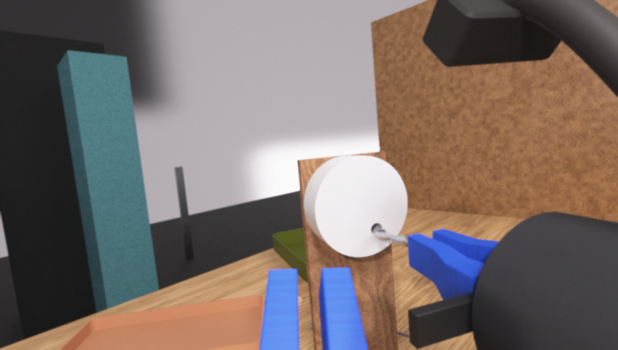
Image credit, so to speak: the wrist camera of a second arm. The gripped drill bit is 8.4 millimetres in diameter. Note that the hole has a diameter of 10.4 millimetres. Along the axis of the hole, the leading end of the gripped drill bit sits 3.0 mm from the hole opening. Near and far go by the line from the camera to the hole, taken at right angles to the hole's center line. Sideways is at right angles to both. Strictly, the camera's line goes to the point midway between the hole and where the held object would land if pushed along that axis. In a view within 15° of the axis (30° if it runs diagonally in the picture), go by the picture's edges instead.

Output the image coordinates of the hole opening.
(376, 229)
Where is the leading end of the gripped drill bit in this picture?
(378, 232)
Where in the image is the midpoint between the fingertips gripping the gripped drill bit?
(426, 247)
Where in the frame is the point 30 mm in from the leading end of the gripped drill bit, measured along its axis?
(404, 241)
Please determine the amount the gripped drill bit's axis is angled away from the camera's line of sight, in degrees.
40 degrees
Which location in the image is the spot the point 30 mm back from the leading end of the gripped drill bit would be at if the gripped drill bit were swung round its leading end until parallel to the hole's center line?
(399, 242)
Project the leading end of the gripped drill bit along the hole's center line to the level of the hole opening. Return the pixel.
(376, 231)
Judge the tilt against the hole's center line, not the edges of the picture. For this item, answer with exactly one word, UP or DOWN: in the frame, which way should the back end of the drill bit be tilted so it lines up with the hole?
DOWN
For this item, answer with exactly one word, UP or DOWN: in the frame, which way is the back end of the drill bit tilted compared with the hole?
UP
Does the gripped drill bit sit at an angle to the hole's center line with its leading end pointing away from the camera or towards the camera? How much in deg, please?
towards, 7 degrees
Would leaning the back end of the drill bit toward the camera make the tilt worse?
No
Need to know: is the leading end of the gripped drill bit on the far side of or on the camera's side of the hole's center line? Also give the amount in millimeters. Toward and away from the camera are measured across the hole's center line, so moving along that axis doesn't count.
far side, 1.2 mm
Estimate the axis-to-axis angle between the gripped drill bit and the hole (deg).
9 degrees
